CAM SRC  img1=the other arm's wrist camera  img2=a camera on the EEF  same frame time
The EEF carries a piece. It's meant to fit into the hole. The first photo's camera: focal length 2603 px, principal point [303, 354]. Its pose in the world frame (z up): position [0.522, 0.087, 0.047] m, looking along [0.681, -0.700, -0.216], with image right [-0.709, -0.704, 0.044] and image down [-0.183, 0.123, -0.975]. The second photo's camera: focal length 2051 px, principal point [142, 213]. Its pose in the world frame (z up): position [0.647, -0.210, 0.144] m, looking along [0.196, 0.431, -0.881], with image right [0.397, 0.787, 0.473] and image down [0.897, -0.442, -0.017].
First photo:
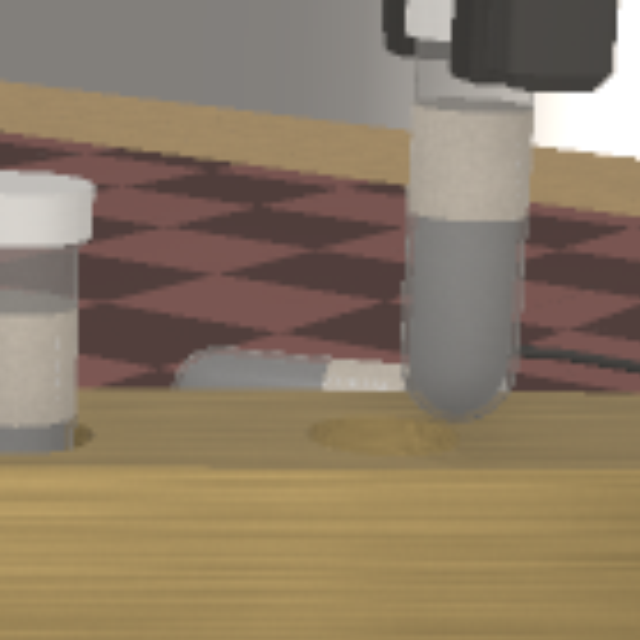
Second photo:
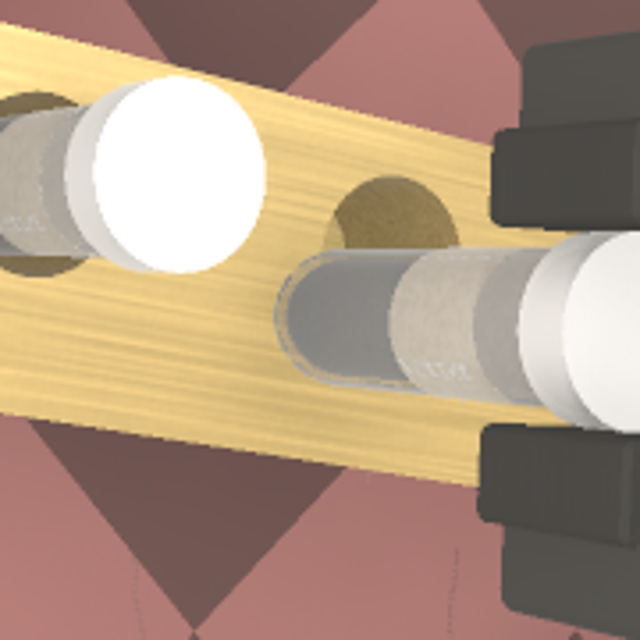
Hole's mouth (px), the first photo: [384, 435]
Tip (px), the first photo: [455, 419]
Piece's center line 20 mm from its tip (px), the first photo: [466, 235]
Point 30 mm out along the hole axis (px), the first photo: [399, 149]
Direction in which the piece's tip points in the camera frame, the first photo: [-0.04, 0.98, 0.22]
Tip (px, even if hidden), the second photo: [306, 315]
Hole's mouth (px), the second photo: [392, 260]
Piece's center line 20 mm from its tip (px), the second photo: [433, 321]
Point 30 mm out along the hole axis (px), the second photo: [600, 261]
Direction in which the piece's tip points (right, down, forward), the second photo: [-0.47, 0.02, 0.88]
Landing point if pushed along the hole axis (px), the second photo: [305, 315]
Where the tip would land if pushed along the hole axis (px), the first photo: [455, 420]
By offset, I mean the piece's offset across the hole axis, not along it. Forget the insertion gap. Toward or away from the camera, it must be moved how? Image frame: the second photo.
Away from the camera
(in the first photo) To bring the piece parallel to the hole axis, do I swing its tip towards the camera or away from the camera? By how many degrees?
0°
